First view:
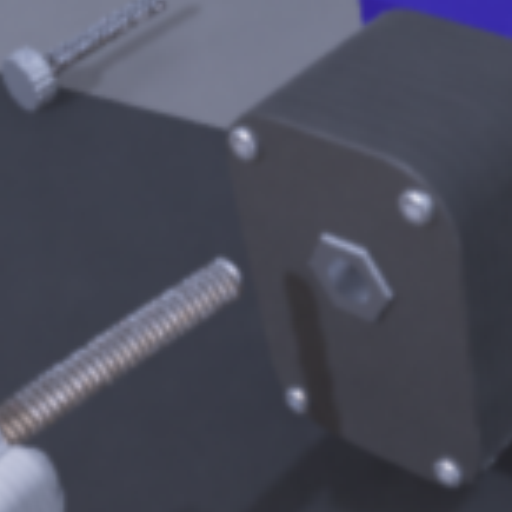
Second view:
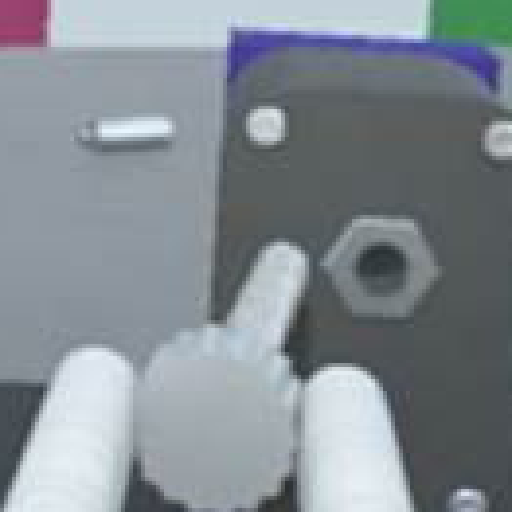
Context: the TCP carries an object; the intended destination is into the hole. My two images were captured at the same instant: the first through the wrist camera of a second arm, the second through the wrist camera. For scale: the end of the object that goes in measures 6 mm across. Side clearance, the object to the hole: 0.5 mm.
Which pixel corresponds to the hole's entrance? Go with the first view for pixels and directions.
[348, 281]
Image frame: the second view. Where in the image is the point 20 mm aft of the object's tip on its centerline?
[257, 326]
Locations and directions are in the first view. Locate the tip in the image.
[230, 276]
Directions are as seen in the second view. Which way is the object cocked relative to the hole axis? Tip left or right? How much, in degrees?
9 degrees right
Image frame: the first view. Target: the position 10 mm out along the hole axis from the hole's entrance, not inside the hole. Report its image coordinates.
[300, 324]
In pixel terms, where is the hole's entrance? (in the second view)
[381, 269]
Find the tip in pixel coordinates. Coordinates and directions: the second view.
[283, 267]
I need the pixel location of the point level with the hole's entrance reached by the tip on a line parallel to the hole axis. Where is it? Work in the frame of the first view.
[275, 238]
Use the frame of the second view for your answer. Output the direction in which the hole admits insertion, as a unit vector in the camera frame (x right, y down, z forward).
[0.07, -0.16, 0.99]
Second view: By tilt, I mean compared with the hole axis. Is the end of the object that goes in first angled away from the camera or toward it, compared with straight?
away
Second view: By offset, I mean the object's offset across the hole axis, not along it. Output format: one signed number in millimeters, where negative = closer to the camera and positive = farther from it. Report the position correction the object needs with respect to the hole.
5.6
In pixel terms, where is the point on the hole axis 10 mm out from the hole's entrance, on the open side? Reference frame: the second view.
[390, 297]
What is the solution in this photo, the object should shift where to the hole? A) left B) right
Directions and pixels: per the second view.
B
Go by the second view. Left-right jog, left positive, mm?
-11.5 mm
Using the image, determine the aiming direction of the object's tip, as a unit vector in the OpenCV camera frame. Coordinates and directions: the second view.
[0.22, -0.14, 0.96]
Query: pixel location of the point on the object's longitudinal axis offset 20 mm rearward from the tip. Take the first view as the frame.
[111, 355]
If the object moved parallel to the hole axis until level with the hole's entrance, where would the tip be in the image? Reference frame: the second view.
[281, 243]
